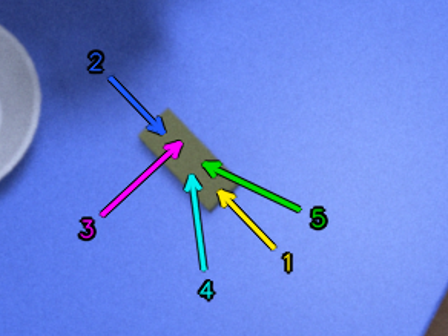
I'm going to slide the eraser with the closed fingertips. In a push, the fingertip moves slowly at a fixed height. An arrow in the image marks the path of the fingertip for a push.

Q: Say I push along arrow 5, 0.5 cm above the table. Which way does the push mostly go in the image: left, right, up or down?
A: left

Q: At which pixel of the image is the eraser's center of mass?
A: (189, 160)

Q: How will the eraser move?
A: It slides along with almost no turn.
